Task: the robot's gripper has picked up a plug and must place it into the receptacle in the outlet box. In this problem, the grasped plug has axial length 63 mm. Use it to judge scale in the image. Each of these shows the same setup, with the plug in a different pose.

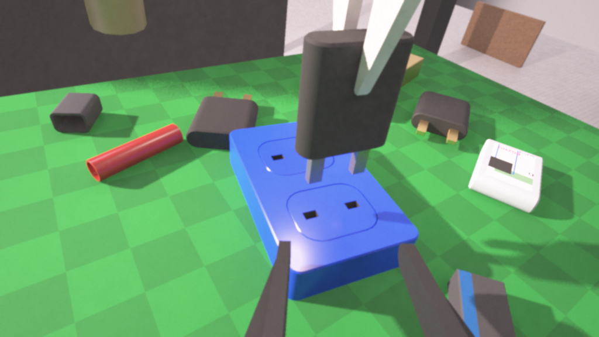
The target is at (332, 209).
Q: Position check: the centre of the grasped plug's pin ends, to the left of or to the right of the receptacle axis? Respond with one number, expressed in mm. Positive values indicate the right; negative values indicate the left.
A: -2
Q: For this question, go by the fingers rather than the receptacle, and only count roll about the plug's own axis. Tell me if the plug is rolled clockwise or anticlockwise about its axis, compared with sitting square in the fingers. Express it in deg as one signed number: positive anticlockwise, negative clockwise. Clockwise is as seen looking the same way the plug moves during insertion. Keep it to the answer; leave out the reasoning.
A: 0
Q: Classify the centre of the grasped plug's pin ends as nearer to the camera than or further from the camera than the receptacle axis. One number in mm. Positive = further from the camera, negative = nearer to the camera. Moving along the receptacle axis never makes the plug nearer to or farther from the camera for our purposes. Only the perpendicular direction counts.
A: +5
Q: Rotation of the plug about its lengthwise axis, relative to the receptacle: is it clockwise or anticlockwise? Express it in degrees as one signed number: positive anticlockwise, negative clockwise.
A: 0
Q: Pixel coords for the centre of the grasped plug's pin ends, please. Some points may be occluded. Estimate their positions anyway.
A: (335, 176)

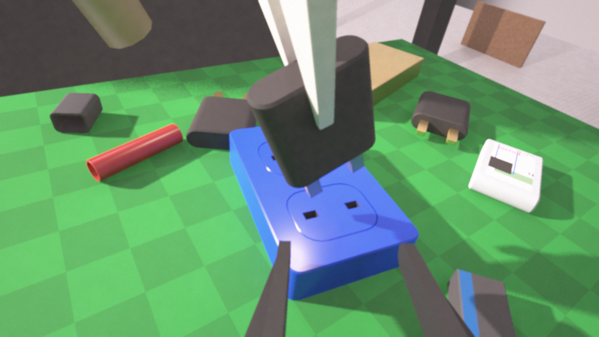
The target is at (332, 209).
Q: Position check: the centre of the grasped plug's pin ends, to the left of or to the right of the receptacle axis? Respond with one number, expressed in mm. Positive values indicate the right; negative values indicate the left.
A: -1
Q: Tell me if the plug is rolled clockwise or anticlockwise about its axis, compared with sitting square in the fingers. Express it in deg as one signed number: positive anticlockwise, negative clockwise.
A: +5
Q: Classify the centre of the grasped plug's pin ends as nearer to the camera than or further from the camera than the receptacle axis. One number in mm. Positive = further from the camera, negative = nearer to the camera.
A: +3
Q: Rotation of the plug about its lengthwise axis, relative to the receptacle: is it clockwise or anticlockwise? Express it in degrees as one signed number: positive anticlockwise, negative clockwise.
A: +5
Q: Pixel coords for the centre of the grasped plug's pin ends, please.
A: (335, 179)

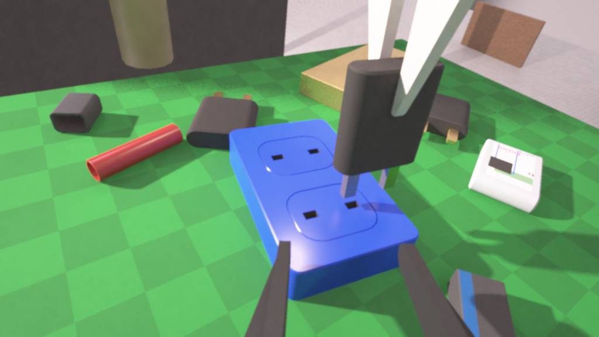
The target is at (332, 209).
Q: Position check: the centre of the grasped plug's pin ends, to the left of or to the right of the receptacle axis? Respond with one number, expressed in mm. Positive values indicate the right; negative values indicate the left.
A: +14
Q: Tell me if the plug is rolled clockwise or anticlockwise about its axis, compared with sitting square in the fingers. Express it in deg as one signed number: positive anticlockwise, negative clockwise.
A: 0
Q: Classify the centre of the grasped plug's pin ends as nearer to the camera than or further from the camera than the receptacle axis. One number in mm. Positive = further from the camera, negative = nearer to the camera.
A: +14
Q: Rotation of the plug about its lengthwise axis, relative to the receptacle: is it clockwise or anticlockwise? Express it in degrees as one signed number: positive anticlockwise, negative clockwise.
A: 0
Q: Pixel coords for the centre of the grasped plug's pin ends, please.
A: (367, 191)
